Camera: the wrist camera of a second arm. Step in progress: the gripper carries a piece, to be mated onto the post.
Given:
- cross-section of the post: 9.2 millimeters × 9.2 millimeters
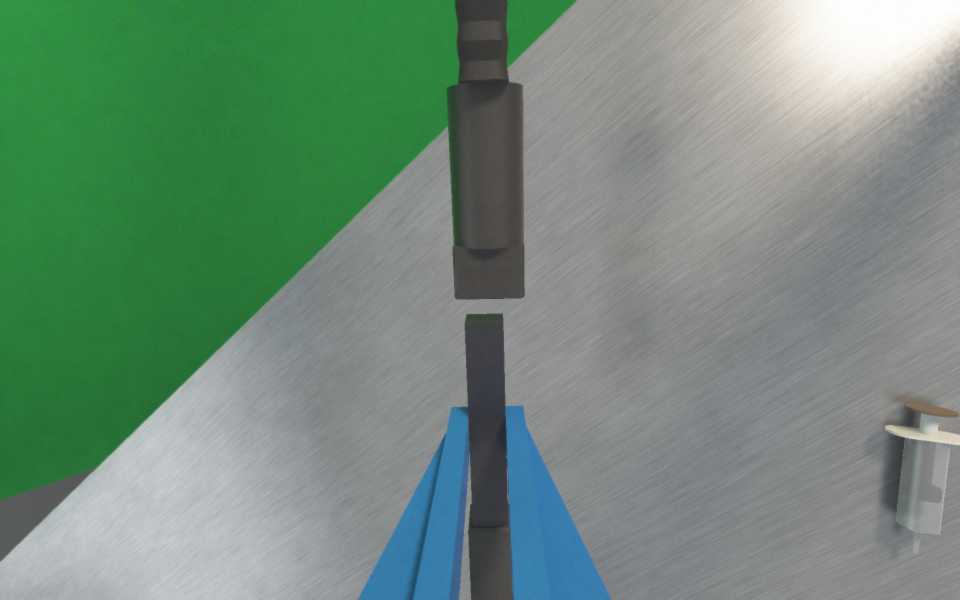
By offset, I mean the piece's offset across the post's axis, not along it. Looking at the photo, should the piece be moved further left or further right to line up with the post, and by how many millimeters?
Further left, 1.6 mm

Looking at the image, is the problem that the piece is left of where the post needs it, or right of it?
It's right of it.

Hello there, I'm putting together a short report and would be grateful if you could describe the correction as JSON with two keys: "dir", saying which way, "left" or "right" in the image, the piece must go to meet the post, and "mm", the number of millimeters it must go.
{"dir": "left", "mm": 1.6}

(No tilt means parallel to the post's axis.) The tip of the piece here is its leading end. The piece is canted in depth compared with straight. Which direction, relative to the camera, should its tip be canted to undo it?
Toward the camera

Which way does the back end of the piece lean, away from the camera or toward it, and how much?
Toward the camera, 4 degrees.
